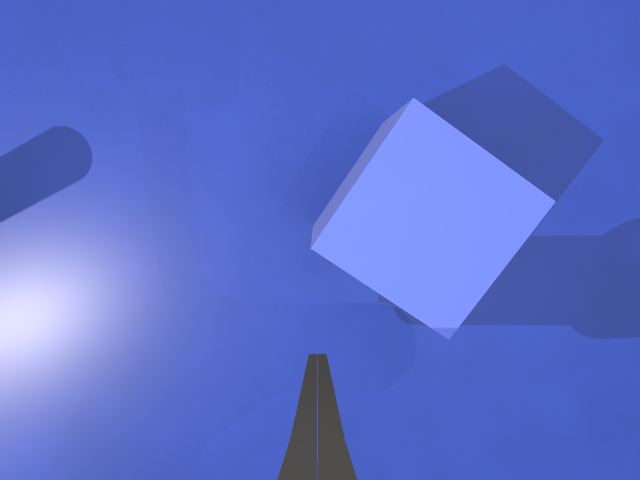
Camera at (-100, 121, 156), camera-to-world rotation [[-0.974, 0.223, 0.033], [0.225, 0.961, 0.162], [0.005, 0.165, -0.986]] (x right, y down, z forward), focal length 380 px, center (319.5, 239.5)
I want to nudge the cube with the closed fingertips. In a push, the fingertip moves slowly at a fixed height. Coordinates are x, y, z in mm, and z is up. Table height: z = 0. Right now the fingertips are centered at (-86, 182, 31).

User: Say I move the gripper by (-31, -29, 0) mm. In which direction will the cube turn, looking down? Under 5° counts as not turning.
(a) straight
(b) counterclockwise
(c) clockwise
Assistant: a

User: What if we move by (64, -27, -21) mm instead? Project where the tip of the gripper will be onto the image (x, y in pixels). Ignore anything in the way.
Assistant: (145, 305)

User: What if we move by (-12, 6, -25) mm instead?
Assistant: (349, 336)
